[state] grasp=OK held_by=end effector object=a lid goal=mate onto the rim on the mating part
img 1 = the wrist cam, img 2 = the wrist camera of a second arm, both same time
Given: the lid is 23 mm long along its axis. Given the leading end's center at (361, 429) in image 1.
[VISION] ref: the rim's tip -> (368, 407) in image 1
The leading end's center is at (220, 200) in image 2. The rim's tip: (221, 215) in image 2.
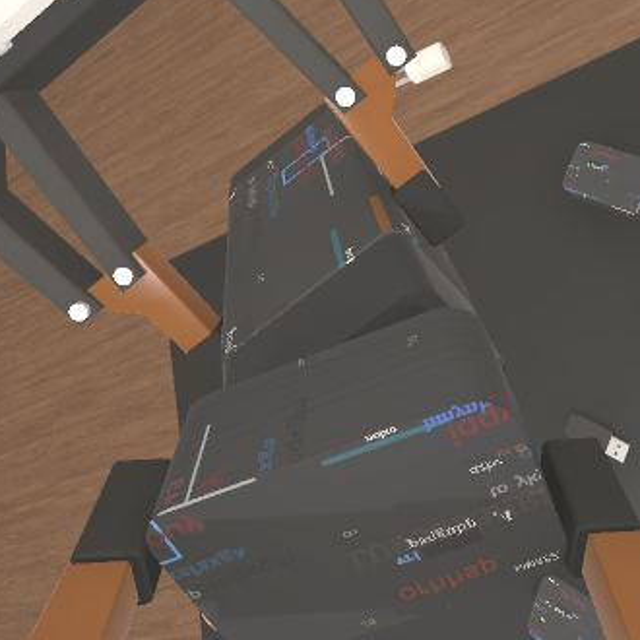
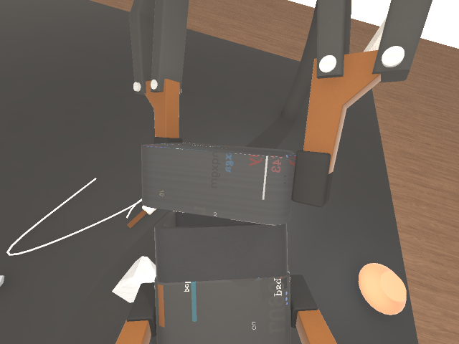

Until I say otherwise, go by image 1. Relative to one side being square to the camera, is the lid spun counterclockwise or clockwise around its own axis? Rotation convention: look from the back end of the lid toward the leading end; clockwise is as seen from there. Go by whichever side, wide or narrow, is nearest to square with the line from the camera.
counterclockwise
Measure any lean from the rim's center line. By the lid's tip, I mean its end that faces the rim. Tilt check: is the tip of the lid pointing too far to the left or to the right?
right
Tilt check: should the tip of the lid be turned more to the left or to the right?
left
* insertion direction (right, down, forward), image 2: [0.03, 1.00, 0.03]
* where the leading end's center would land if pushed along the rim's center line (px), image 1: (354, 396)
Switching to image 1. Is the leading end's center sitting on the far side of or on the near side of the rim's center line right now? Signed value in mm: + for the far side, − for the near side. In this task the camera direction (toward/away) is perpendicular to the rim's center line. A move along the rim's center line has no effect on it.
-4.2
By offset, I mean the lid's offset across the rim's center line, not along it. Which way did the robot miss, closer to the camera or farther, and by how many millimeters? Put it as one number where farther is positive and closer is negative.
-4.2 mm
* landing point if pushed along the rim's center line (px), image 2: (221, 218)
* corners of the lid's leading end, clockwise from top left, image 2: (133, 205), (179, 183), (286, 195), (290, 228)
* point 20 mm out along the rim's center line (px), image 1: (389, 494)
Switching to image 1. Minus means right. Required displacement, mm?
-2.3 mm
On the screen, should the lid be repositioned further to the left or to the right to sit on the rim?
It should be repositioned further to the right.
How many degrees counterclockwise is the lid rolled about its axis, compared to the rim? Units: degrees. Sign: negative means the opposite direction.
-15
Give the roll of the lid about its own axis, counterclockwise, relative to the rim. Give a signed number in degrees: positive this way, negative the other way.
-15
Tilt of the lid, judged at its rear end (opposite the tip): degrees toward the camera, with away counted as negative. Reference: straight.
6°
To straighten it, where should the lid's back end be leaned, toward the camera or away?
It should be leaned away from the camera.
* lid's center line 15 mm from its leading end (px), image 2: (222, 167)
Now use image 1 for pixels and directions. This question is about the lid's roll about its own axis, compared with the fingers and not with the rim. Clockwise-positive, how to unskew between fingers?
+22°
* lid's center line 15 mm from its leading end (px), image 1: (362, 497)
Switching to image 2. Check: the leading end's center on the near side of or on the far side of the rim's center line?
near side
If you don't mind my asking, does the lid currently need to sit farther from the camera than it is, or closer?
farther
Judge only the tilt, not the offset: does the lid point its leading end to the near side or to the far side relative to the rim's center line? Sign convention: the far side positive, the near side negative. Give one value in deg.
9
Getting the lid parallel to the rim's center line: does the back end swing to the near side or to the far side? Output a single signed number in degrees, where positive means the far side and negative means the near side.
9
